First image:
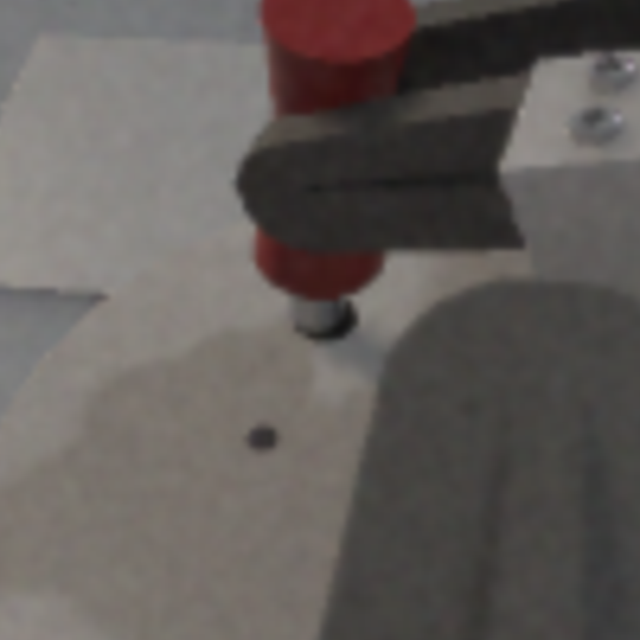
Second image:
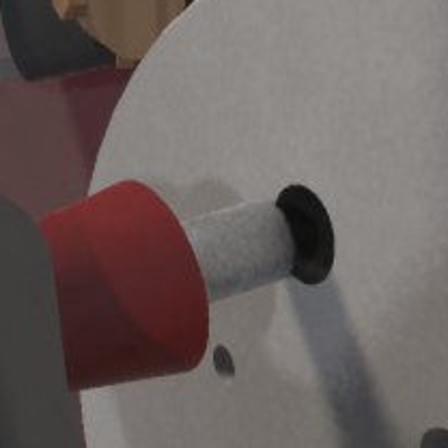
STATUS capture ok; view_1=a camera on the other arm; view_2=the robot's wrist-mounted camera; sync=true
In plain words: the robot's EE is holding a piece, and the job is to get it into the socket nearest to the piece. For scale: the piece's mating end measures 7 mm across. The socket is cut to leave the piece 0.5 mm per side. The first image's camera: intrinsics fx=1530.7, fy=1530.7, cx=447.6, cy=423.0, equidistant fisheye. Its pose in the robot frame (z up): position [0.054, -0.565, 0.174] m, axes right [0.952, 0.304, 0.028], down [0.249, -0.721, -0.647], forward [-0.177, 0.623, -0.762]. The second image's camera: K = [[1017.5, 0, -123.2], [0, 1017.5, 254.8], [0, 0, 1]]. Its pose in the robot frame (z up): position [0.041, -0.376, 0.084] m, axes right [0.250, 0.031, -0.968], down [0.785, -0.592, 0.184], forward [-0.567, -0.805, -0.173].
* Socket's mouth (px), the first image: [325, 317]
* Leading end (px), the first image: [315, 312]
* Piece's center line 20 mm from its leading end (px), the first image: [323, 199]
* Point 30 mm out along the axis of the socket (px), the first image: [318, 132]
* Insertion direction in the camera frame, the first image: [-0.03, 0.65, 0.76]
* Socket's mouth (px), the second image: [302, 234]
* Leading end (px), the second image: [272, 238]
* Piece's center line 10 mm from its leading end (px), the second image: [165, 271]
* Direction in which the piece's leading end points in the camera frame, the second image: [0.94, -0.28, 0.20]
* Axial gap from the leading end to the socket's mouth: 2 mm
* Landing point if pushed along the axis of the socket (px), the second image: [291, 234]
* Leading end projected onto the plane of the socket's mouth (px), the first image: [315, 322]
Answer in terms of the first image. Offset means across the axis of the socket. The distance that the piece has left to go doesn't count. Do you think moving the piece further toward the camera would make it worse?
Yes
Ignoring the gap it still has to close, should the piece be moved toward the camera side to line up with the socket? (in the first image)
No
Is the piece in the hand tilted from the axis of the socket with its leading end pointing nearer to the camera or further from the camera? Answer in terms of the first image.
Further
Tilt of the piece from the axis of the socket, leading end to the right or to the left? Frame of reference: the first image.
Left
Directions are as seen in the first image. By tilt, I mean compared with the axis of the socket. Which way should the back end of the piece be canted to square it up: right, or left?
It should be canted left.
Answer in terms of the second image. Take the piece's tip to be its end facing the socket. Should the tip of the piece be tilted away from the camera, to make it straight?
No
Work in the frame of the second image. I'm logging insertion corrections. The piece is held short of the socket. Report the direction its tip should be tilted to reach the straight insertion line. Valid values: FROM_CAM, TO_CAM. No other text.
TO_CAM
